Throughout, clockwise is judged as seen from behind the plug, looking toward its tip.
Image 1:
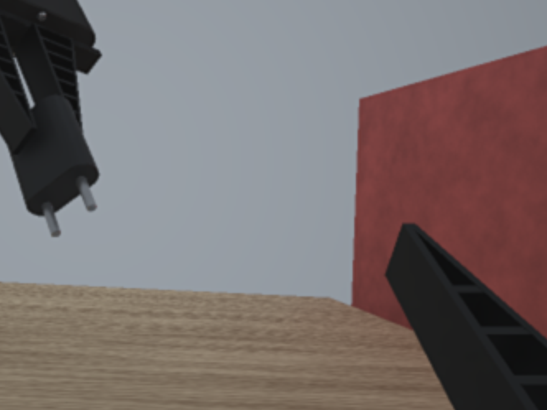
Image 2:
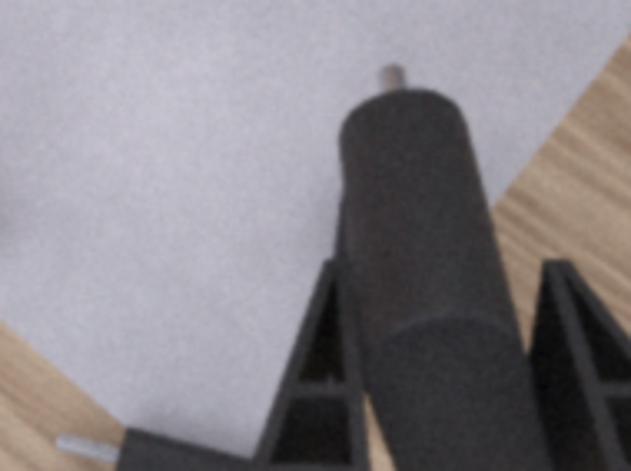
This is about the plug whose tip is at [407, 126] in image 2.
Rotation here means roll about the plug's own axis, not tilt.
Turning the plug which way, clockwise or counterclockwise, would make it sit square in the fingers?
clockwise
